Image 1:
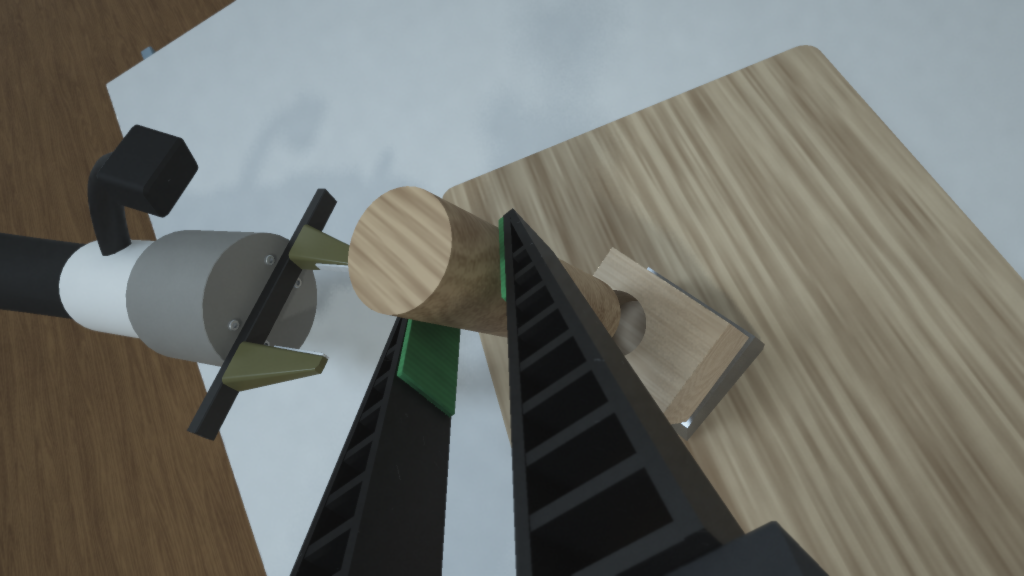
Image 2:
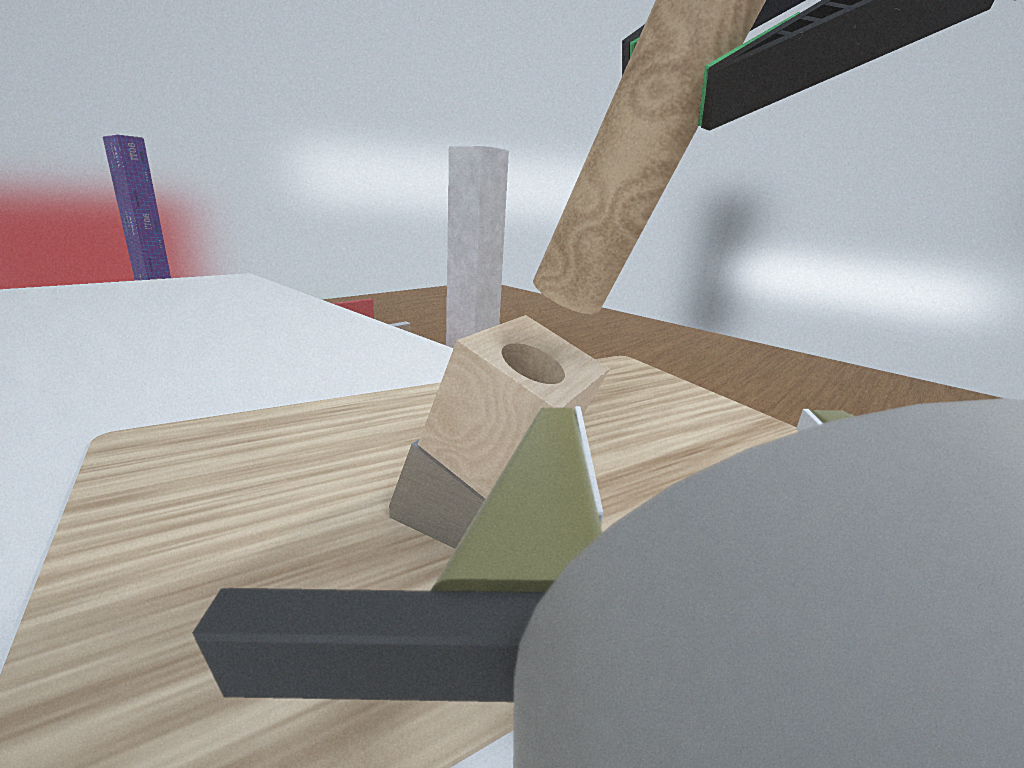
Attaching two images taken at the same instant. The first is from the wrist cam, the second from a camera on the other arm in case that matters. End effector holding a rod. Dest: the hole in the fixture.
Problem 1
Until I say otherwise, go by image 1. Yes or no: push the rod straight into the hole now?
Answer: Yes. It's lined up and straight, so guide it straight in.
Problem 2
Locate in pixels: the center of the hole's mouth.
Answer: [612, 323]
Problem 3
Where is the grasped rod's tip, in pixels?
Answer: [584, 313]
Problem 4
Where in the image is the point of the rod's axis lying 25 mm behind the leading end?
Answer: [556, 304]
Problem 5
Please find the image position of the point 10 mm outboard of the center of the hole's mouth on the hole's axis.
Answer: [604, 320]
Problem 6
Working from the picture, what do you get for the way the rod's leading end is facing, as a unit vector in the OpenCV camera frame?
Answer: [0.48, 0.17, 0.86]
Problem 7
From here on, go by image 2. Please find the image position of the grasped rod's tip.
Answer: [566, 294]
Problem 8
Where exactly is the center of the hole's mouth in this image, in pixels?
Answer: [533, 362]
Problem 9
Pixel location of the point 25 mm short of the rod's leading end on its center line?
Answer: [596, 233]
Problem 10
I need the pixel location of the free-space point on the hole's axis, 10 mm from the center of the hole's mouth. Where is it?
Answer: [543, 343]
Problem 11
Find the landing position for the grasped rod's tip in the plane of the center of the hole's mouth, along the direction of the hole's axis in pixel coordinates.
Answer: [533, 362]
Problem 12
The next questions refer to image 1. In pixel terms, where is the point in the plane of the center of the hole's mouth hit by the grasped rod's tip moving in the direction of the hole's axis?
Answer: [612, 323]
